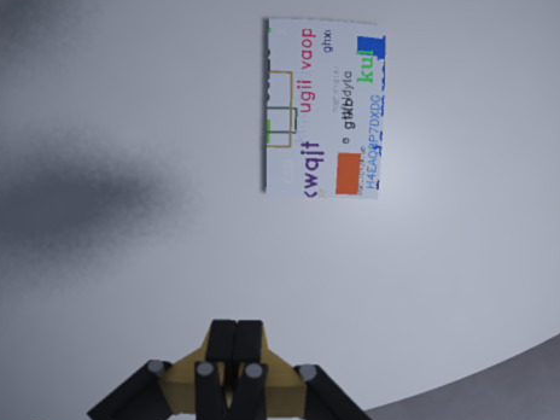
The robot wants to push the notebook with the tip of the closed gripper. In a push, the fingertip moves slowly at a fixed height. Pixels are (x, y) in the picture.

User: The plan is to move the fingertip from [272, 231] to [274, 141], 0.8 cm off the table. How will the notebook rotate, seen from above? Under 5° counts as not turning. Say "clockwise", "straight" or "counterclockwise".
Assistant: clockwise
